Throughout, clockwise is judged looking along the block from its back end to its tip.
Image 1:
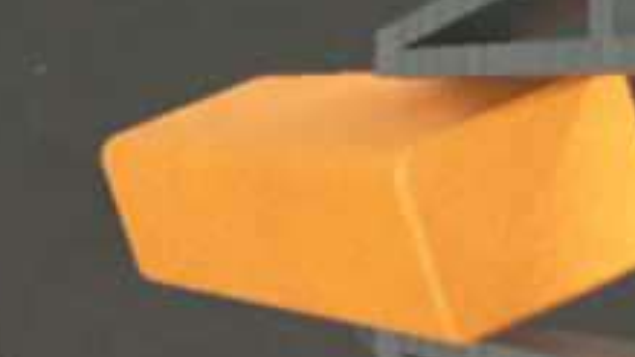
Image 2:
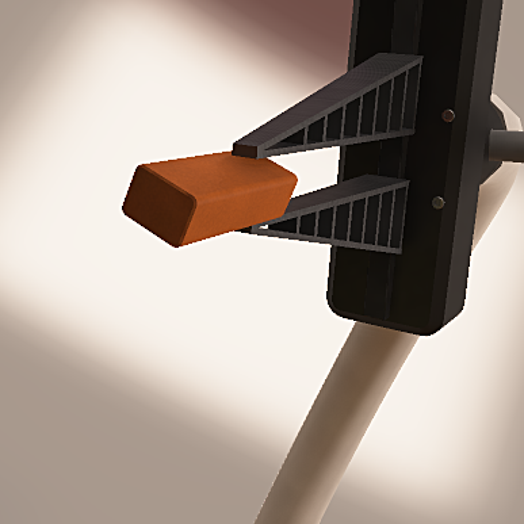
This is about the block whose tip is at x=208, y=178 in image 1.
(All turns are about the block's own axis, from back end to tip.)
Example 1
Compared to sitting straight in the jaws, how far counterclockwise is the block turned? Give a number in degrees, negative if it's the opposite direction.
+20
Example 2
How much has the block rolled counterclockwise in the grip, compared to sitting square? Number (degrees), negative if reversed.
+20
